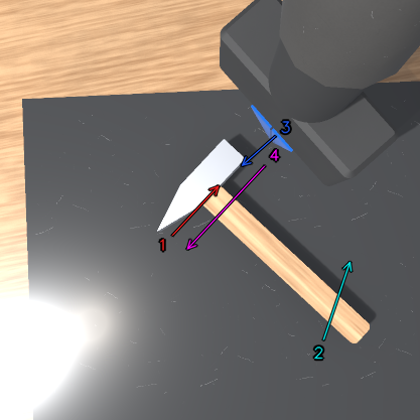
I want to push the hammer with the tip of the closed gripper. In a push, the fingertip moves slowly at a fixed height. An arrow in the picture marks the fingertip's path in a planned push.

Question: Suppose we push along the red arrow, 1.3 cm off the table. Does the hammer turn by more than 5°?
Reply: No
